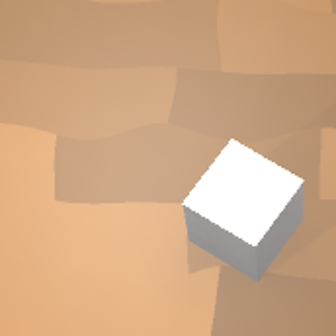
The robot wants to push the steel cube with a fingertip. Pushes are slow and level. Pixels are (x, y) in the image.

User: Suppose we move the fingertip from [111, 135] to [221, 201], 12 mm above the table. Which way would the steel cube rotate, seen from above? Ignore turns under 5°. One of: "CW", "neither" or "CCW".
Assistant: neither
